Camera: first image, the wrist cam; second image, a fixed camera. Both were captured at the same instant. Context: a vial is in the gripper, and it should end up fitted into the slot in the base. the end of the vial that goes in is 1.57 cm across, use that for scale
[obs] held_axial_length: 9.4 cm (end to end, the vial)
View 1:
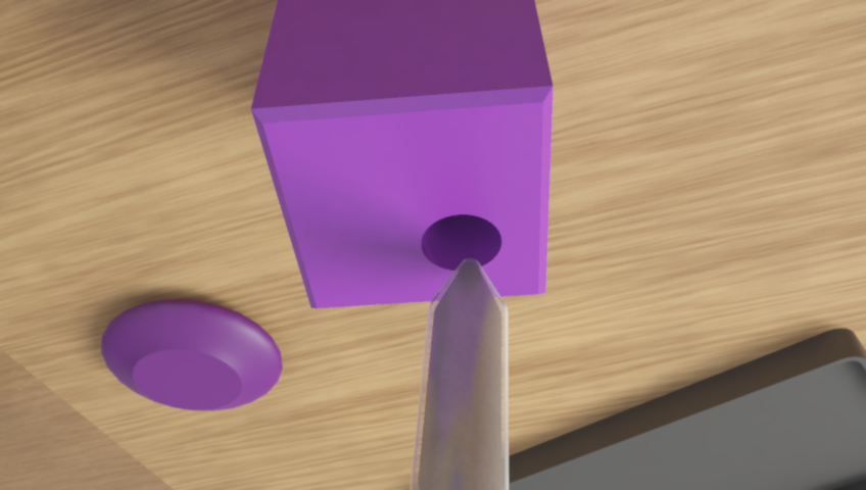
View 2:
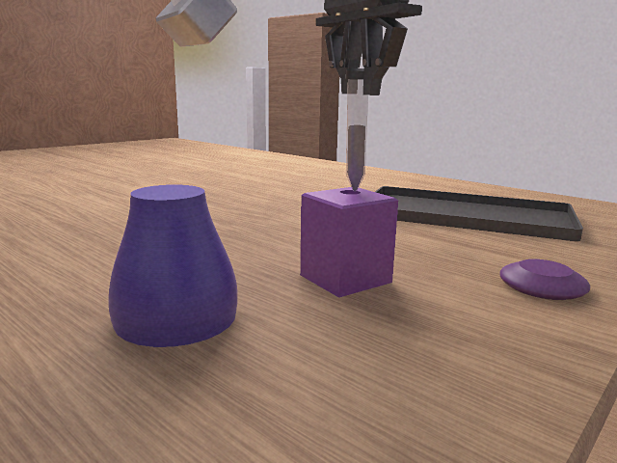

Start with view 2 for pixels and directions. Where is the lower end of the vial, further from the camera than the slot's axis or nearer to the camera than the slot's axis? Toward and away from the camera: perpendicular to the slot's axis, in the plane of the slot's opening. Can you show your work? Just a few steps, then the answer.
View 2: tip at (355, 190), slot at (350, 192)
View 1: tip at (470, 265), slot at (461, 243)
Let g be the gap along the axis, d the offset away from view 2's camera, and s the offset to the right in view 2
s ≈ 3.9 mm
In view 2 it looks 1.5 mm out along the axis: 0.98 g + 0.21 d = 1.5
In view 1 it looks 1.6 mm across the axis (right is positive): 0.78 d - 0.63 s = 1.6
Solving: g = 0.4 mm, d = 5.2 mm
Answer: further
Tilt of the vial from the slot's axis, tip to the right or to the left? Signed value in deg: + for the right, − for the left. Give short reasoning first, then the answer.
Tip at (355, 190)
50 mm back along its center line: (356, 129)
If it were straight, that would be at (357, 128)
The difference has a component of 1.0 px to the left
At about 1.28 px/mm, that's 1.0 / 1.28 = 0.8 mm
Its tail end leans asin(0.8 / 50) = 1° that way, so its tip points to the right
Answer: 1
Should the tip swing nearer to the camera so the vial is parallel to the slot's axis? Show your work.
If it were straight, the vial would be seen about 78° from end-on
It's seen about 71° from end-on
Its tail end leans 78 - 71 = 7° nearer to the camera, so its tip points further from the camera
Answer: yes
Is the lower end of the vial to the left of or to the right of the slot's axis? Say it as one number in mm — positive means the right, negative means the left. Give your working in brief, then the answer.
Tip at (355, 190), slot at (350, 192)
Gap along the axis ≈ 0.4 mm
Pushed straight in, it lands at (355, 191)
Its miss has a component of 4.8 px to the right
Scale that way ≈ 1.23 px/mm
Offset = 4.8 / 1.23 = 3.9 mm
Answer: 3.9
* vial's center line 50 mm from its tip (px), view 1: (459, 473)
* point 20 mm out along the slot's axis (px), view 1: (465, 320)
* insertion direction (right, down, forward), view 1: [-0.02, -0.72, 0.70]
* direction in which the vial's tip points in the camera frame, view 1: [0.07, -0.66, 0.75]
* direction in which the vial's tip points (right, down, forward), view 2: [0.01, 0.92, 0.40]
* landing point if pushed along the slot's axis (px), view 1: (470, 263)
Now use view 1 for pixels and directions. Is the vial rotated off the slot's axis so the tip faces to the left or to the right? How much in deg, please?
right, 5°
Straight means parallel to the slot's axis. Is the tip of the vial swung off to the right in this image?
Yes.
